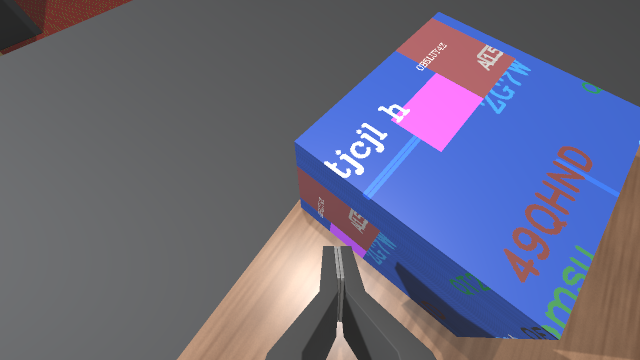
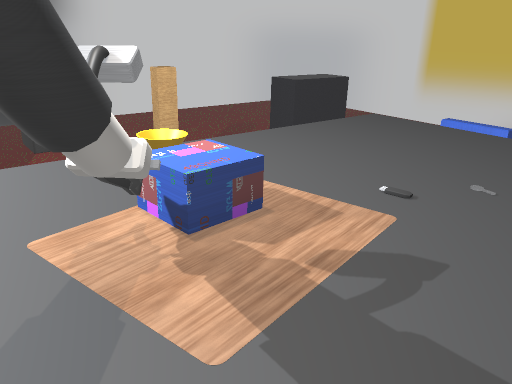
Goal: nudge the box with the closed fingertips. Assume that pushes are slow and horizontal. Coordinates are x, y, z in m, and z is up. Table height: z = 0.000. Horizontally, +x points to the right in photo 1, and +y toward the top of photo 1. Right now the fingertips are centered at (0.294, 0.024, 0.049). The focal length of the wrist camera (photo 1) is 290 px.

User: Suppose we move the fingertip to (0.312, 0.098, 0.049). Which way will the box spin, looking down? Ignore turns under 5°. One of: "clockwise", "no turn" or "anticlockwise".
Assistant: clockwise

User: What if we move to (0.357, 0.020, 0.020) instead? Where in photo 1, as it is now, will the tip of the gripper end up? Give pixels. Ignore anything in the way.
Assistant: (449, 286)

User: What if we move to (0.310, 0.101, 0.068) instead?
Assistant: (366, 107)

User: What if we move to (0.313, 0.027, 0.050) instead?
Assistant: (377, 260)

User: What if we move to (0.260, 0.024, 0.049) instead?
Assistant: (260, 266)
